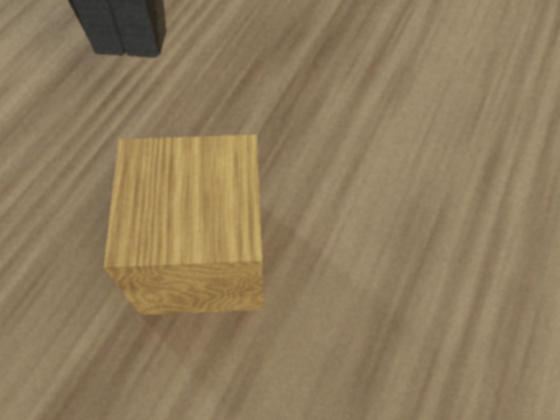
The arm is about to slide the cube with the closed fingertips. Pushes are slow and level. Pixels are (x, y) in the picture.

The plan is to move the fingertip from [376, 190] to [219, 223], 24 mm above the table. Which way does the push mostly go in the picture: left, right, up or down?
left

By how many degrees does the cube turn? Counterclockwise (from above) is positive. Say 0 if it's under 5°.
0
